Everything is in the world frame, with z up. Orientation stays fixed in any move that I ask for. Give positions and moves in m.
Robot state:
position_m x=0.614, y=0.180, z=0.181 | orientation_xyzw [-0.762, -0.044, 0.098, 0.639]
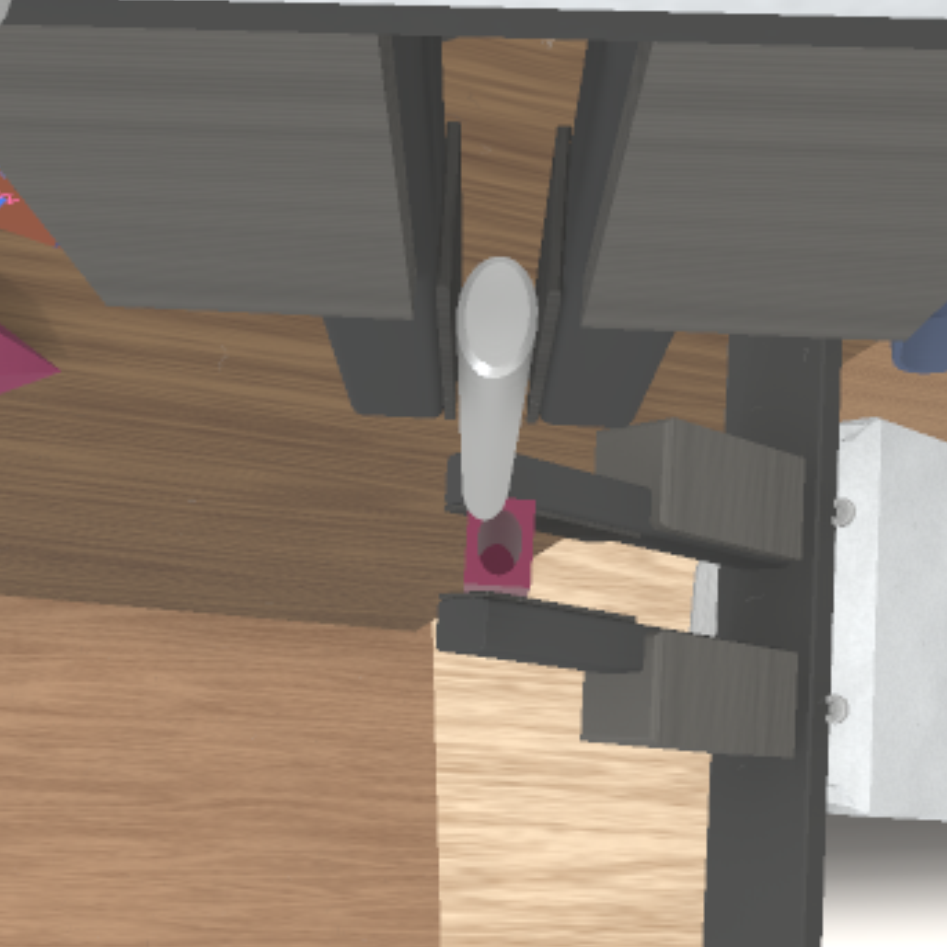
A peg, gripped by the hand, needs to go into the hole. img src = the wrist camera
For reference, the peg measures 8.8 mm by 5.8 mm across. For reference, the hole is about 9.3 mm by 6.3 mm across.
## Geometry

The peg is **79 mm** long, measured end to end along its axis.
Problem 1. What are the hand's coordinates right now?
x=0.614, y=0.180, z=0.181
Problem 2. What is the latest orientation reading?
[-0.762, -0.044, 0.098, 0.639]
